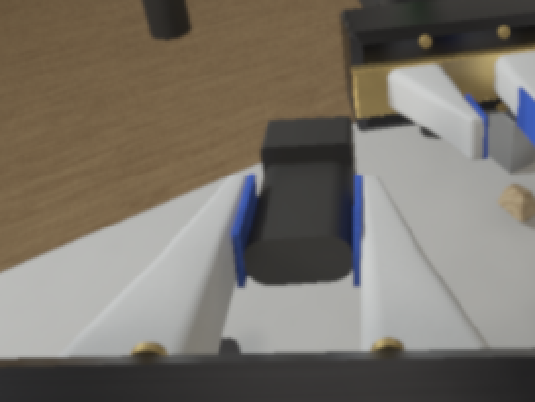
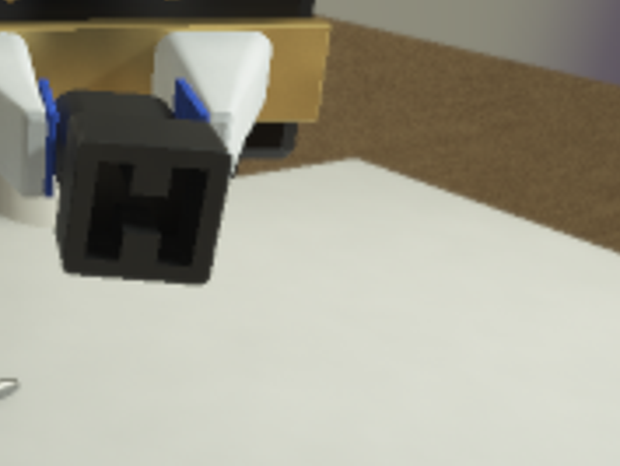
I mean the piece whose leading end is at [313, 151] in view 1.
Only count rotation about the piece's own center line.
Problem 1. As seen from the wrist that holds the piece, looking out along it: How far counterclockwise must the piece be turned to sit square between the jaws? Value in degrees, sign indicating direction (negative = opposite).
-4
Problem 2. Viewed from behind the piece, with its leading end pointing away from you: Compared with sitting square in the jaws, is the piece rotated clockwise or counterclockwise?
counterclockwise
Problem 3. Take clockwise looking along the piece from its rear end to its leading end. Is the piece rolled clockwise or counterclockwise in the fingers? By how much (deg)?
counterclockwise, 4 deg
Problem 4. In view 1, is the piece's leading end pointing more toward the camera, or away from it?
away
